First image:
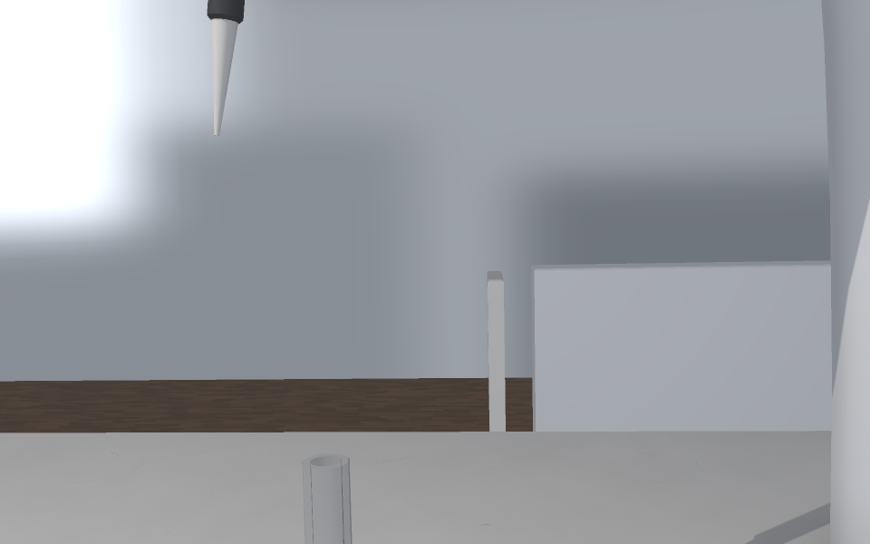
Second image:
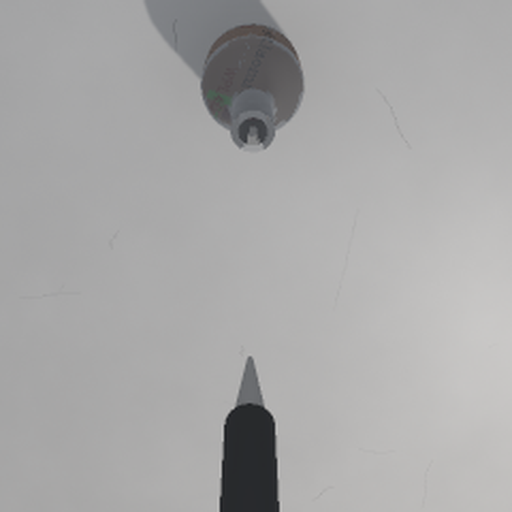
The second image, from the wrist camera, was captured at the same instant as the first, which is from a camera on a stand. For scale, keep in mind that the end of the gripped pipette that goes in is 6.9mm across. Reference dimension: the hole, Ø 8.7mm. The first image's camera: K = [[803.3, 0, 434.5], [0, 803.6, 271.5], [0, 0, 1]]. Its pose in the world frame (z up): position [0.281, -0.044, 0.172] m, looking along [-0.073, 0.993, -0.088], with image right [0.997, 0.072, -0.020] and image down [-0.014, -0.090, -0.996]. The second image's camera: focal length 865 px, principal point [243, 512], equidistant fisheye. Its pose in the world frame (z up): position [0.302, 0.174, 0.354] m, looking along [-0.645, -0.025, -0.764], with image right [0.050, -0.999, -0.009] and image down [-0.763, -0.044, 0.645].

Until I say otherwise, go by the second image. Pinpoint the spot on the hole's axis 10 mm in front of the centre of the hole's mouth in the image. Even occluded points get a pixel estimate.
[252, 140]

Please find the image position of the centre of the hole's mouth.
[252, 131]

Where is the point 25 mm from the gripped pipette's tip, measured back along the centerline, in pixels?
[249, 411]

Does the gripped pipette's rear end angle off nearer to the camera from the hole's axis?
Yes

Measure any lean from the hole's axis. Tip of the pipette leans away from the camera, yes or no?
Yes

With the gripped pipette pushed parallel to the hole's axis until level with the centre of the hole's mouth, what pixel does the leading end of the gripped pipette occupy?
[250, 214]

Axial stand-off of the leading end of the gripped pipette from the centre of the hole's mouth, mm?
89.8 mm

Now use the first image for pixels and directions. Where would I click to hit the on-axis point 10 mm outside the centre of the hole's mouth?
[324, 425]

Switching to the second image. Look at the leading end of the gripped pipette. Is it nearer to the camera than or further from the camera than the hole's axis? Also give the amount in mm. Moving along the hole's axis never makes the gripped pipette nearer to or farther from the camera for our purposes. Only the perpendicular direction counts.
26.6 mm further

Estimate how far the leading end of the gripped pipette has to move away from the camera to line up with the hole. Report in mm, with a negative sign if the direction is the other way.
-26.6

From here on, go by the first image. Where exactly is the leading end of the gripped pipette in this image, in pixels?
[216, 135]

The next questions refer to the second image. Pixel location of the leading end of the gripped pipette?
[250, 359]

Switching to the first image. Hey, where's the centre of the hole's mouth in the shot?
[325, 461]

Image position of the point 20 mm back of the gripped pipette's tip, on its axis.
[222, 59]

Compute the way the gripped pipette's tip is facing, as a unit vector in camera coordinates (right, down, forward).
[-0.10, 0.99, 0.09]

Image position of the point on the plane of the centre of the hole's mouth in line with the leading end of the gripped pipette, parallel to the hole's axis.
[231, 461]
